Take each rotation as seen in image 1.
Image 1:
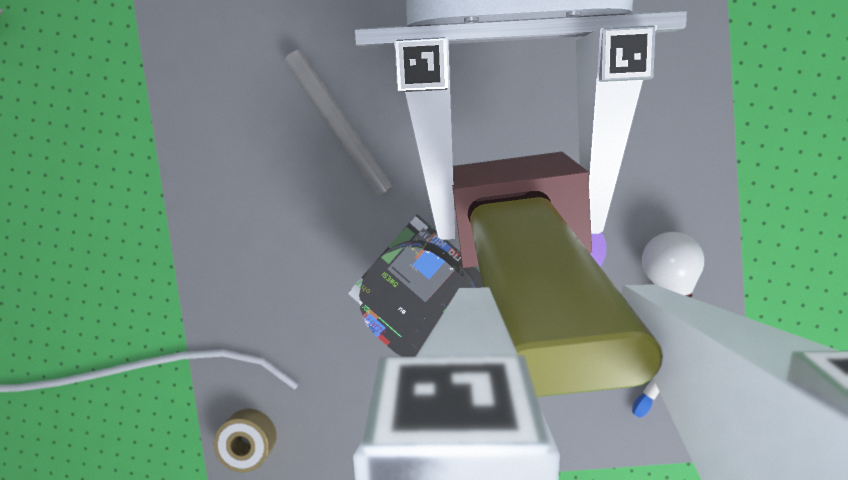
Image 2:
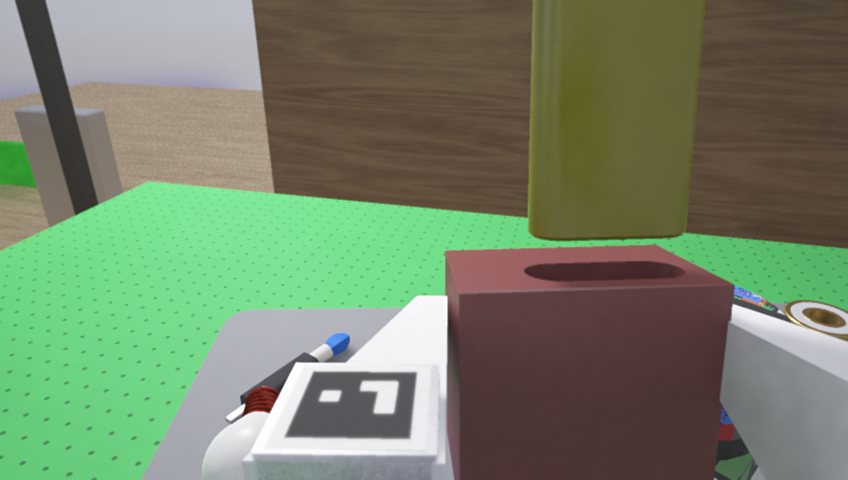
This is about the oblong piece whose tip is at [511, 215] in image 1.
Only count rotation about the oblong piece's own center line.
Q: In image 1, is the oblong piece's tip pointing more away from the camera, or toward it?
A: away

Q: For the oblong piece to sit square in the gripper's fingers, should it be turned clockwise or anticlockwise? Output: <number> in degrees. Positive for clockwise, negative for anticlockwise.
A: 6
